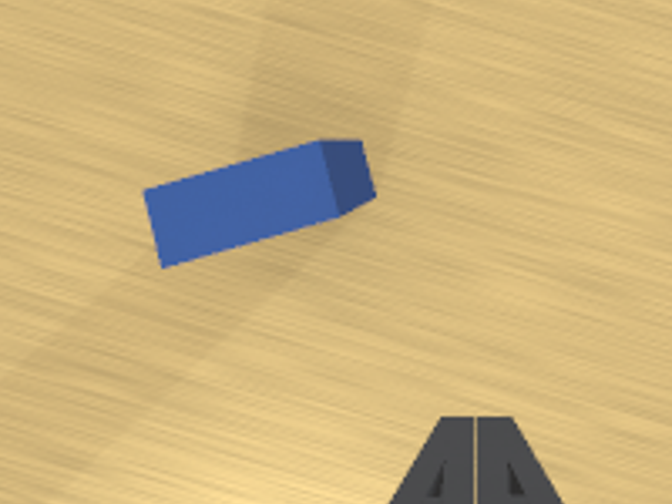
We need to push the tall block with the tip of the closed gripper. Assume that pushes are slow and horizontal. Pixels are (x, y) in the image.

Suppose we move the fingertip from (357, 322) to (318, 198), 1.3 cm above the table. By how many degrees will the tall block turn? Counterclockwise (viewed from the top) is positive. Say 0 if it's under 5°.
11
